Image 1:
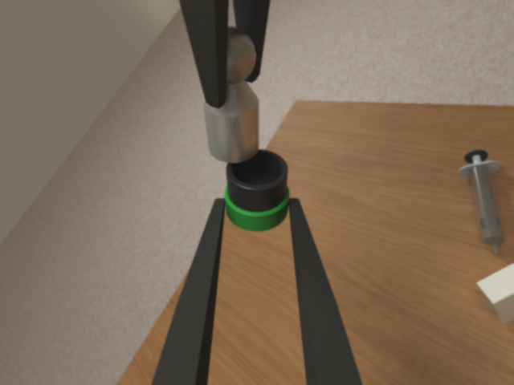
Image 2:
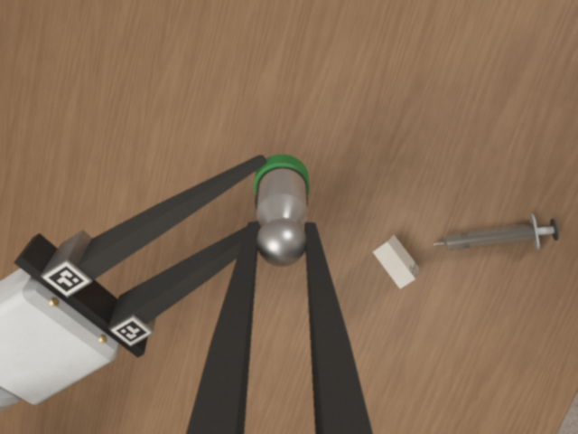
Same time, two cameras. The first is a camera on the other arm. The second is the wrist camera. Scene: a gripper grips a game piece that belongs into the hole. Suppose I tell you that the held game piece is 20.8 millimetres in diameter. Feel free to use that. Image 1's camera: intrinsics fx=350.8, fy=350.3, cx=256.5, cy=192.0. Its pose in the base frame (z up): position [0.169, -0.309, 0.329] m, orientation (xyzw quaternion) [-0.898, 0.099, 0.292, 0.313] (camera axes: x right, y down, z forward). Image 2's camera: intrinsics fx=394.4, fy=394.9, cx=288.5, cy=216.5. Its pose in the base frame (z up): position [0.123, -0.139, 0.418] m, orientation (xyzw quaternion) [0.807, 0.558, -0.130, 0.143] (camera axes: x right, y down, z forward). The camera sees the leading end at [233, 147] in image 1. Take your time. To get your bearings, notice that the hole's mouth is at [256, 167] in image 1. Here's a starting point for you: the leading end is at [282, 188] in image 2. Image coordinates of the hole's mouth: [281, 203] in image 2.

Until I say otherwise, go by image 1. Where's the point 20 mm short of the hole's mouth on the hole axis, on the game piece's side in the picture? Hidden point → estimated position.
[256, 126]
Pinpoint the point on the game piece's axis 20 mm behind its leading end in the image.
[231, 105]
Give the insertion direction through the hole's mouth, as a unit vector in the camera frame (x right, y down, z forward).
[0.00, 0.71, 0.70]
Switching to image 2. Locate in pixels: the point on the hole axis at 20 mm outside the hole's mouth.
[281, 228]
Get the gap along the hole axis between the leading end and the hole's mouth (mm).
5.4
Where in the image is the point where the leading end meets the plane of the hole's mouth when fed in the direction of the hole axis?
[282, 182]
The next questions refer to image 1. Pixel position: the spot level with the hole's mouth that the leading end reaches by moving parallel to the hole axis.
[234, 157]
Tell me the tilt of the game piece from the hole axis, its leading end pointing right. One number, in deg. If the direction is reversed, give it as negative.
0.1
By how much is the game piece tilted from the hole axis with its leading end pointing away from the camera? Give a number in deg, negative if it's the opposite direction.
0.1
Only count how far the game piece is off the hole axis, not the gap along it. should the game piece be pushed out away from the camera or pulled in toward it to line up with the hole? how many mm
pulled in toward the camera, 6.8 mm
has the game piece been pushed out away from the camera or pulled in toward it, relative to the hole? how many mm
pushed out away from the camera, 6.8 mm
